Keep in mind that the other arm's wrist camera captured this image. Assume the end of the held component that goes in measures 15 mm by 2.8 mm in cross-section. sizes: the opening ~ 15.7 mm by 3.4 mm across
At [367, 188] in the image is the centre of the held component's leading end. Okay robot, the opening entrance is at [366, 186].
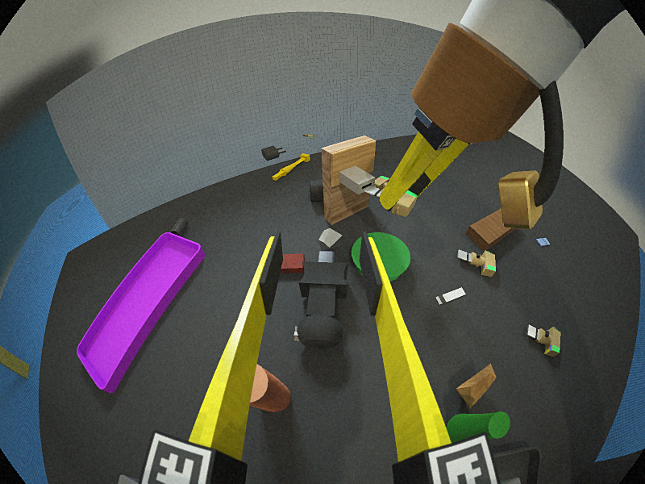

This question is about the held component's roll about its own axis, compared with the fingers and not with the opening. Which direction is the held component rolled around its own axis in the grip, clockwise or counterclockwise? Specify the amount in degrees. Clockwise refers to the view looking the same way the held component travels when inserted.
Can't tell exactly from this view: somewhere between 19° clockwise and 13° counterclockwise. A closer look or another angle would help.

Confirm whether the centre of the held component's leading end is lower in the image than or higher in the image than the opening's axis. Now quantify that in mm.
2 mm lower

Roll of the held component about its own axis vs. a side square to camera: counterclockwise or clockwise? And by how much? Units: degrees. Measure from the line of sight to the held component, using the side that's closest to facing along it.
Hard to tell from this view: probably between 22° counterclockwise and 53° counterclockwise. A closer look or another angle would help.

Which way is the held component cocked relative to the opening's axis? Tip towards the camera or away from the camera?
Towards

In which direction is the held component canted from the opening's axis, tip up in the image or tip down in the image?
Down

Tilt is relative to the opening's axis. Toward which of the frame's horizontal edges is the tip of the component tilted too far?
Toward the bottom edge

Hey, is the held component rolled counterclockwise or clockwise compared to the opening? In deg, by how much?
Unclear from this view: somewhere between 13° clockwise and 18° counterclockwise. A closer look or another angle would help.
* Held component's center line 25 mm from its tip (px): [386, 195]
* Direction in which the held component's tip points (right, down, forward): [-0.80, -0.40, 0.44]
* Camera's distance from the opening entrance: 27.9 cm
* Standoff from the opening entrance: 2 mm
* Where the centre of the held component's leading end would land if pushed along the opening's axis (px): [365, 187]
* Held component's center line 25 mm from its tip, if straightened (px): [382, 199]
